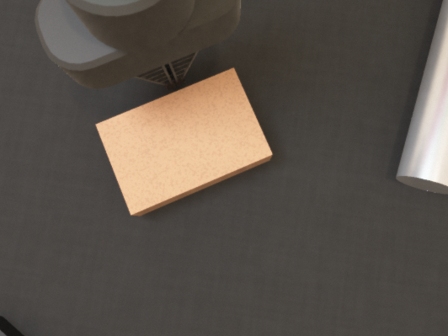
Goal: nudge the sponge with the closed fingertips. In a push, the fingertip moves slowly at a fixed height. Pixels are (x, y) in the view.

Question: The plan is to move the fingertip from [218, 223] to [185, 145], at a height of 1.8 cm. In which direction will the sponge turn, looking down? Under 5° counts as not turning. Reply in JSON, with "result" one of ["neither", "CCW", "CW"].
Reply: {"result": "neither"}
